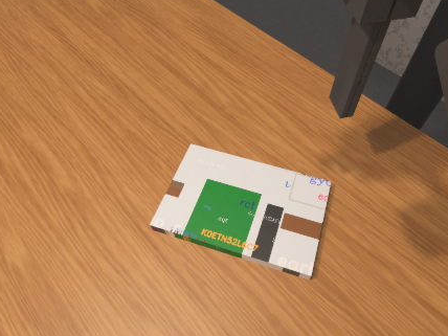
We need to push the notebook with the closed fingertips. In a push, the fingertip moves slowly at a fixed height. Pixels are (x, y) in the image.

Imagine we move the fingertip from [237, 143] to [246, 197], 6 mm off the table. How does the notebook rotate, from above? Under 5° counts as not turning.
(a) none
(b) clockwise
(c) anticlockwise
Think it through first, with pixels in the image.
In the image, it goes mostly down.
The center of mass is at [244, 205].
The push's line passes through the center of mass.
Pushing down, through the center of mass, slides it with almost no turn.
Answer: a
